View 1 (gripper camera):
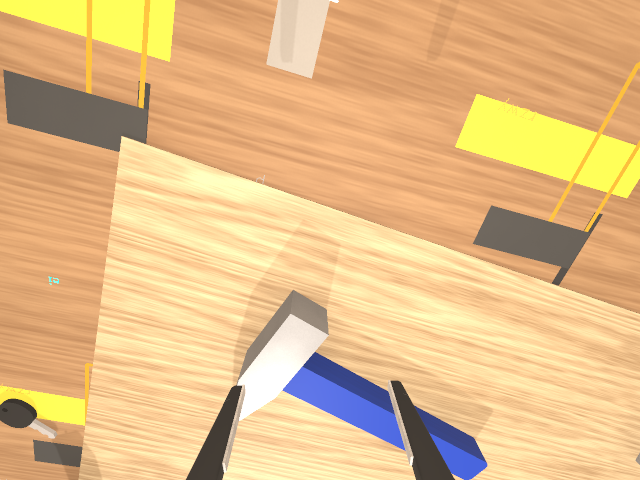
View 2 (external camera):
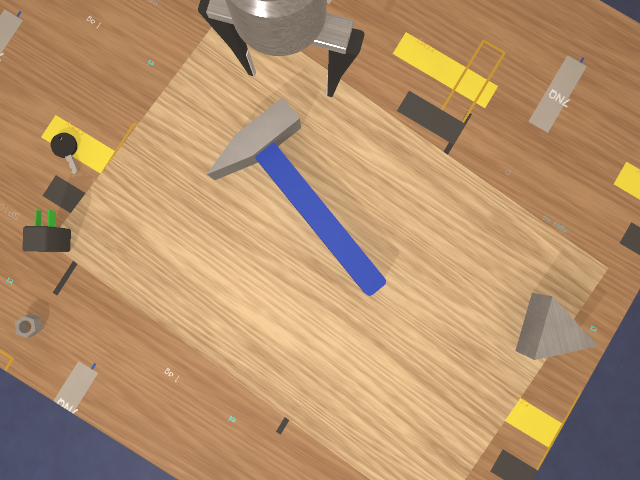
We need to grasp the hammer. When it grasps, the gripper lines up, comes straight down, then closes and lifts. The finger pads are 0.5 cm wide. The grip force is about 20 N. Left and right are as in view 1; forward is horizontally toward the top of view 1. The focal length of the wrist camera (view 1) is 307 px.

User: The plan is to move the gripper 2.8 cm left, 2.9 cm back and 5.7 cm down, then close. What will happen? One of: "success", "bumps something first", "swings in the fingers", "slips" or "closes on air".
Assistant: swings in the fingers

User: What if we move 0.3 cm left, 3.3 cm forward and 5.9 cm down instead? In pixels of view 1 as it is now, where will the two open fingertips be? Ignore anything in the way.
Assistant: (254, 263) and (362, 260)

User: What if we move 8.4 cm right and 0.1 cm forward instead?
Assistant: (433, 381) and (572, 377)

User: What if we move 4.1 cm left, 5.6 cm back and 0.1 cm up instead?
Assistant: (172, 475) and (298, 470)

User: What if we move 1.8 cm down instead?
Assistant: (252, 357) and (379, 354)

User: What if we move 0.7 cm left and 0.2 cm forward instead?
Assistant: (229, 384) and (373, 380)

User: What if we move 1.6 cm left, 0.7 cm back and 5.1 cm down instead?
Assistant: (235, 329) and (340, 326)
